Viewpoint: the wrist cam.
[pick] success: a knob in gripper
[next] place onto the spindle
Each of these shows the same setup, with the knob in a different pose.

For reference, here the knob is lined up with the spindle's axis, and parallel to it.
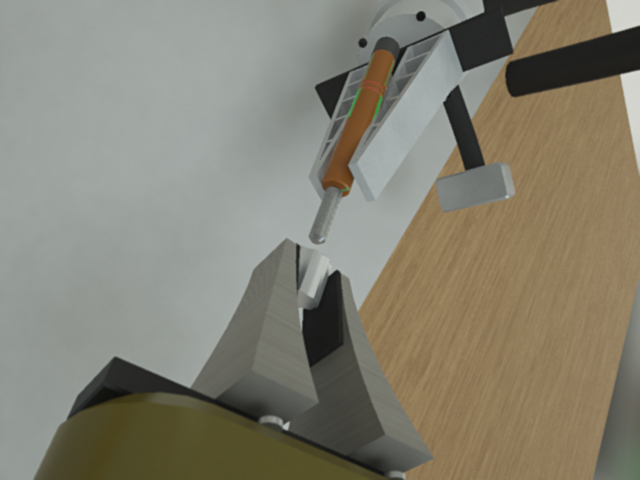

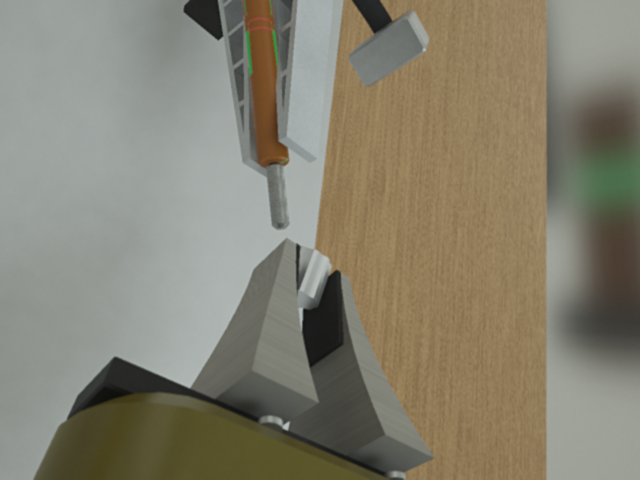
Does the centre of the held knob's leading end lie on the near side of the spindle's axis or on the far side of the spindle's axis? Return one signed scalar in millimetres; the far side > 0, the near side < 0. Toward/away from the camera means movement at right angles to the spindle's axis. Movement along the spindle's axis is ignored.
-1
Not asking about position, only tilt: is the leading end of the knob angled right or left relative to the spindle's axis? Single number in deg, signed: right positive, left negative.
25
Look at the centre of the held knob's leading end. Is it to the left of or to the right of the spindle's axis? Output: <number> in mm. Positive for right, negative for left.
8
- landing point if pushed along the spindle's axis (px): (305, 225)

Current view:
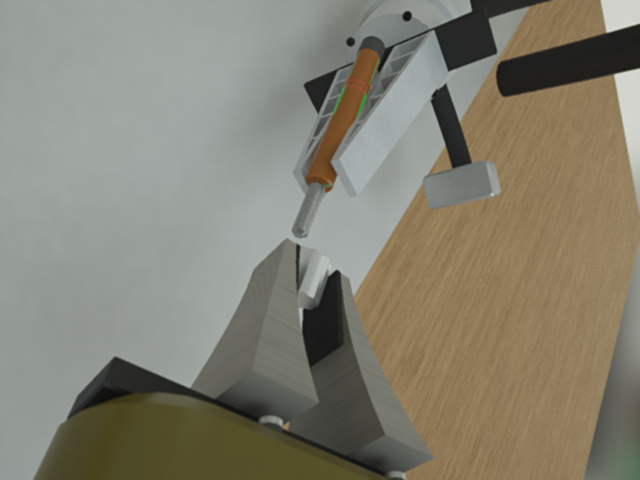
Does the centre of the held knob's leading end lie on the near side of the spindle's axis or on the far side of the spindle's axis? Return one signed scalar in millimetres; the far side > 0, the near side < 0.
-4
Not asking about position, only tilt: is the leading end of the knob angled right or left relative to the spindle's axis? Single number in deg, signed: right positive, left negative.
0
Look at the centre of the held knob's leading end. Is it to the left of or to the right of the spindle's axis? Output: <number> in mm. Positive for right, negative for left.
6
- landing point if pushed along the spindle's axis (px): (317, 237)

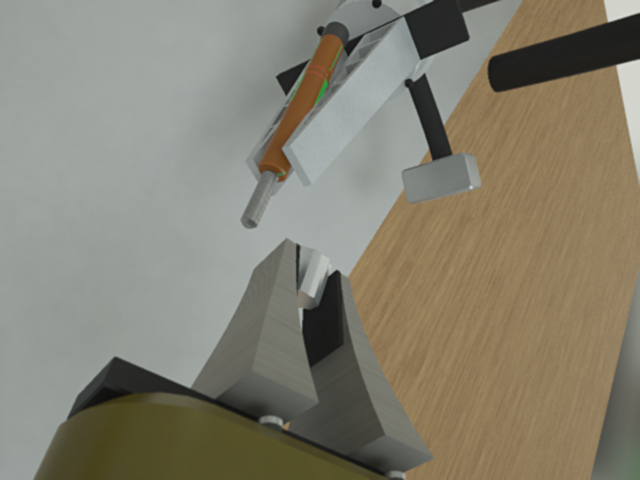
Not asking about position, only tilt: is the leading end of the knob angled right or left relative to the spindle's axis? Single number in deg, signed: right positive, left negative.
0
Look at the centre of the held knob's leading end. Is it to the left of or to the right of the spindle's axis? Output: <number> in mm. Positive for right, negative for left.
23
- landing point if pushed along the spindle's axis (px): (311, 251)

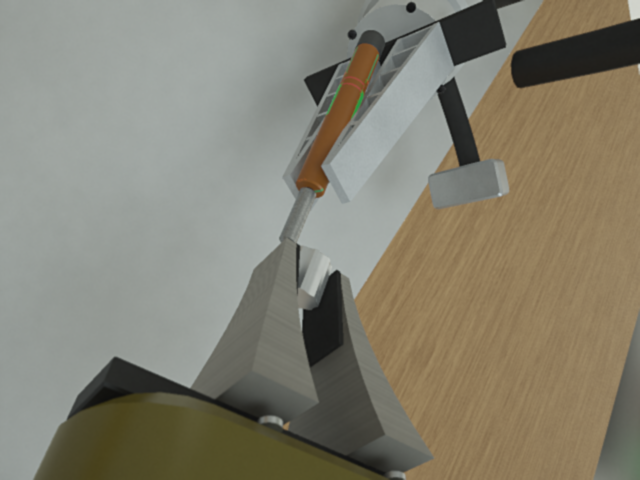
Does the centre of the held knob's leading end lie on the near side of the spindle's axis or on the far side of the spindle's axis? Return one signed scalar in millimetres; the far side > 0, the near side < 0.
1
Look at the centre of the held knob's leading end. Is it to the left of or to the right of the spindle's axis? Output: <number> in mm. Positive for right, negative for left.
9
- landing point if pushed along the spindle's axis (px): (311, 256)

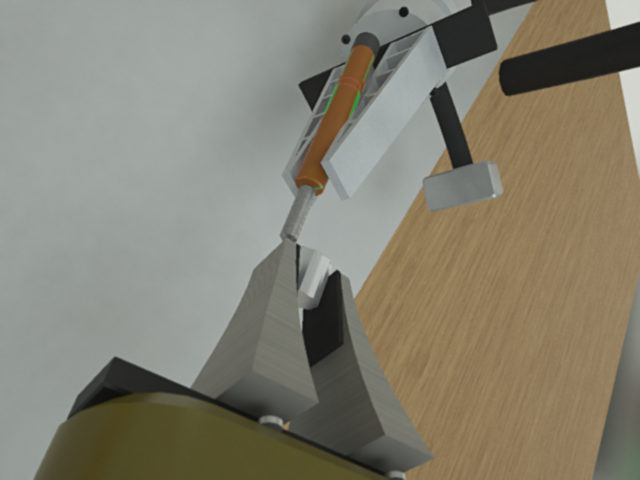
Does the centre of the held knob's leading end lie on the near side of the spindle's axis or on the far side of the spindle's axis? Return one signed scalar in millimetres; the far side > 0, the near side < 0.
2
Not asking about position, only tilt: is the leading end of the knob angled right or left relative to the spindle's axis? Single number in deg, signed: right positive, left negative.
1
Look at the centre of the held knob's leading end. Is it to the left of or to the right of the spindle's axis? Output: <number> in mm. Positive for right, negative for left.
9
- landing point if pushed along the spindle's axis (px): (311, 253)

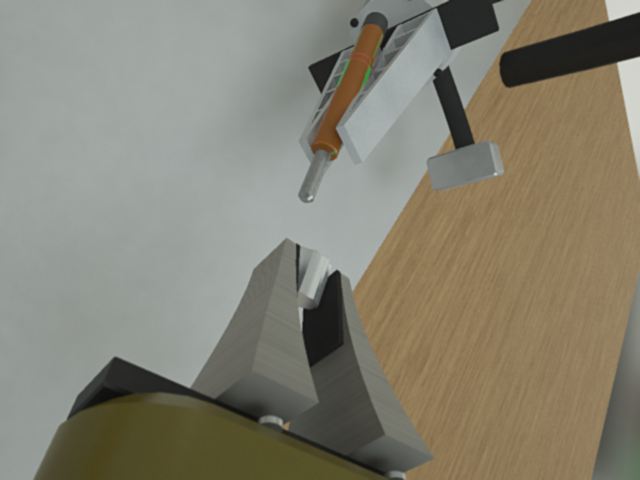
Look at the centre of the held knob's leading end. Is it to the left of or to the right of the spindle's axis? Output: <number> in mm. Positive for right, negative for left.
9
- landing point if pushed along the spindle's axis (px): (328, 207)

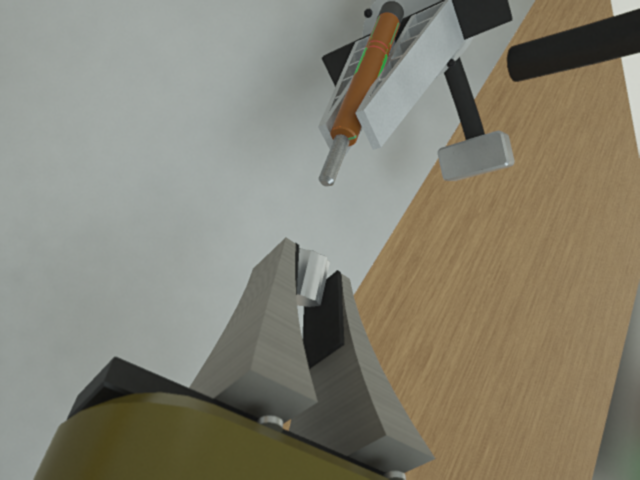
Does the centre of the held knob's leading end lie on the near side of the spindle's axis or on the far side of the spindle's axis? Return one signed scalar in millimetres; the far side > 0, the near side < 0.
-1
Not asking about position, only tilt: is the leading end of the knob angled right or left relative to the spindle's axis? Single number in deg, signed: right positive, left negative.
-7
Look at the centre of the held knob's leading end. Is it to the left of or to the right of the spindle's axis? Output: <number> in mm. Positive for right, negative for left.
3
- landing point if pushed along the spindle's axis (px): (333, 185)
